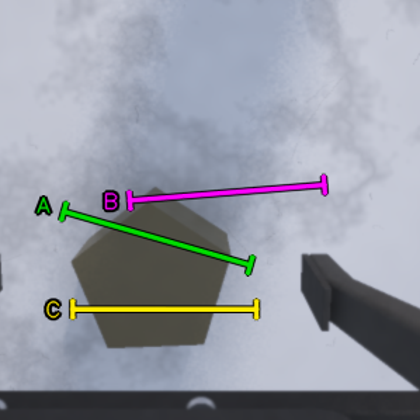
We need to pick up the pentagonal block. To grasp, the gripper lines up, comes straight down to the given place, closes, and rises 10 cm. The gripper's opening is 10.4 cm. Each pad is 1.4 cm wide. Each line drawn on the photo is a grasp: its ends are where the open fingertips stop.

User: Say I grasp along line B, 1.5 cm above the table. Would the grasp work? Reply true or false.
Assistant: false
